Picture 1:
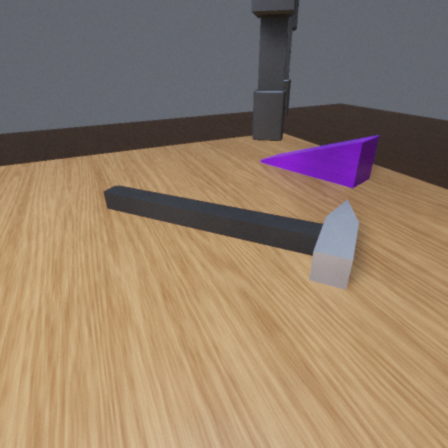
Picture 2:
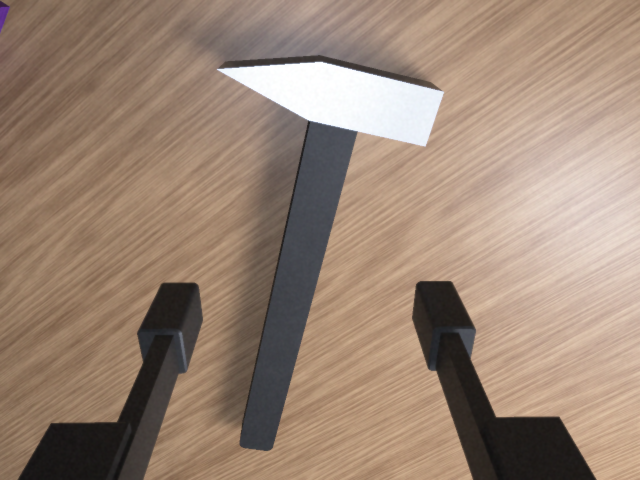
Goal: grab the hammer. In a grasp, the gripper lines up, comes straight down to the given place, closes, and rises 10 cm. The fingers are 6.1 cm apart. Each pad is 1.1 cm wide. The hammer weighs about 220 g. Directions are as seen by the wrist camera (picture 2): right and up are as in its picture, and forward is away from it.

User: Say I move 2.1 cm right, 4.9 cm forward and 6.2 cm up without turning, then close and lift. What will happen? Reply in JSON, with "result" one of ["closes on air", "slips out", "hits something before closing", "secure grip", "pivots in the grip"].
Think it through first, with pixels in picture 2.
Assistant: Open fingertips: [285, 125] and [441, 125]
Their height above the table: 0.6 cm
Way in: clear.
The fingers overlap it by 1.4 cm from their tips.
Width at the pads: 4.6 cm
Once gripped, the pads press on it about 15° from head-on.
Weight: about 220 g
Center of mass: [338, 128], 1.0 cm horizontally from the middle of where it's gripped
The pads can hold that.
Answer: {"result": "secure grip"}
